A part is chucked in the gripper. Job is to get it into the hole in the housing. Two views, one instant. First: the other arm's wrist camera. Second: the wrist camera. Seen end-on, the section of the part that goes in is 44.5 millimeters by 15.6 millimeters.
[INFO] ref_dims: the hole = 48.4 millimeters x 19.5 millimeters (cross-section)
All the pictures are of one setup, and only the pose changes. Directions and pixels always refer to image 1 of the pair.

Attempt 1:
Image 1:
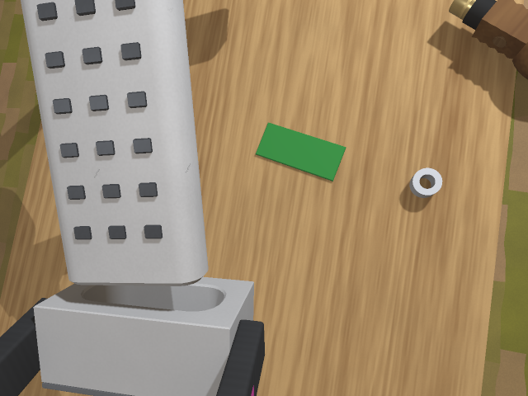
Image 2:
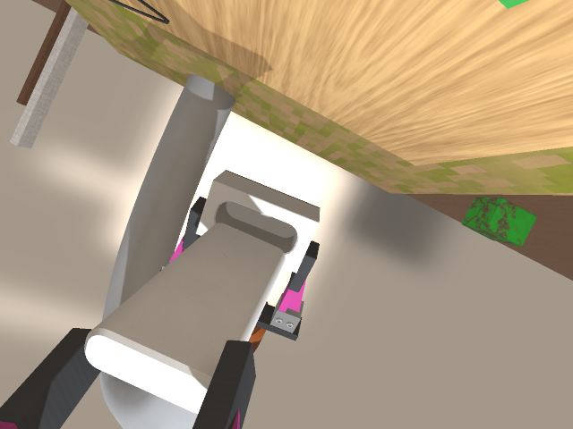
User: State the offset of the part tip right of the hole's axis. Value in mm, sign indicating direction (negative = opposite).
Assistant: -4
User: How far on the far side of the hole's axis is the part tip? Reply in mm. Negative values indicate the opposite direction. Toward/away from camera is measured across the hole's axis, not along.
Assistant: -7
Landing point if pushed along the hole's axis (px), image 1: [140, 303]

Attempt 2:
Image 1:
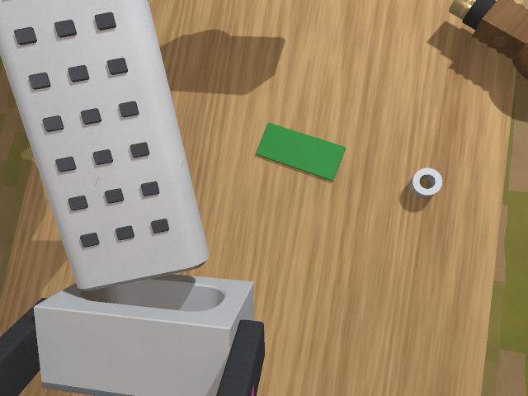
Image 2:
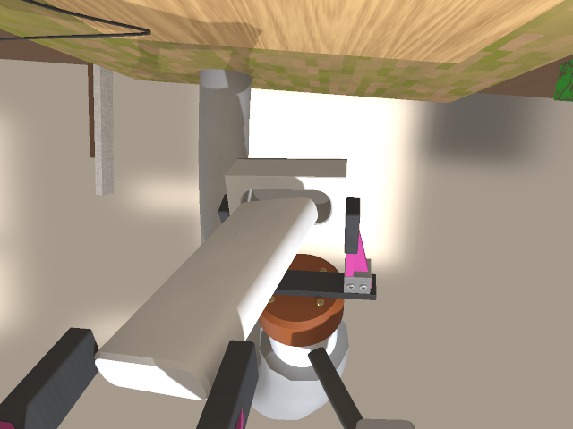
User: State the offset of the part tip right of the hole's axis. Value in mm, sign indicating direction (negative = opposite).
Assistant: -2
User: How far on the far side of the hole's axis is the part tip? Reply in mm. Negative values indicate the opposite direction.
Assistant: 2
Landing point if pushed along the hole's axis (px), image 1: [147, 291]

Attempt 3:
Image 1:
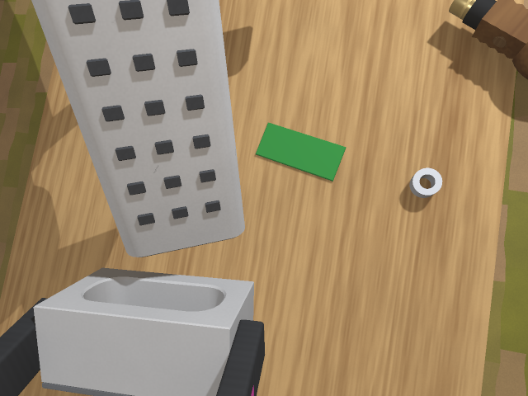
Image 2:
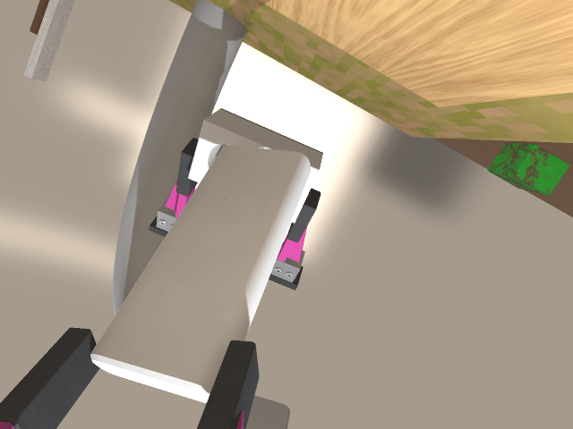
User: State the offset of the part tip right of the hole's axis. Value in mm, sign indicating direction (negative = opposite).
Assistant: 12
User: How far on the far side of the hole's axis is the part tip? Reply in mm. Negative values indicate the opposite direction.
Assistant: 13
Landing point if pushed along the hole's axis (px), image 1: [188, 275]
